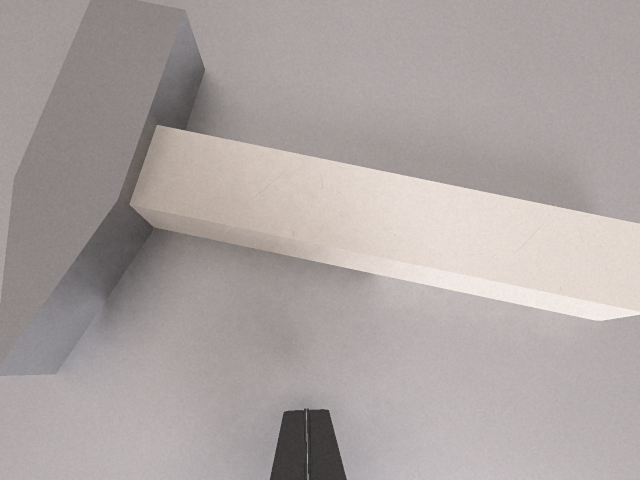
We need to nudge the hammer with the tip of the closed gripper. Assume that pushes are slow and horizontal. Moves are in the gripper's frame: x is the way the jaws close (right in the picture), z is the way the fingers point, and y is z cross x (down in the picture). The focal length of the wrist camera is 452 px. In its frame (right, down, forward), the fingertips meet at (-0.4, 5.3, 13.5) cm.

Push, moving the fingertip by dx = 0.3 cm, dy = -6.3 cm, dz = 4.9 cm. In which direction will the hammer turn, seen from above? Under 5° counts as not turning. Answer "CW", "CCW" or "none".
CCW

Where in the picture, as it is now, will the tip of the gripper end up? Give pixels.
(308, 172)

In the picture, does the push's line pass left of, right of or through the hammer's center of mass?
Right of it
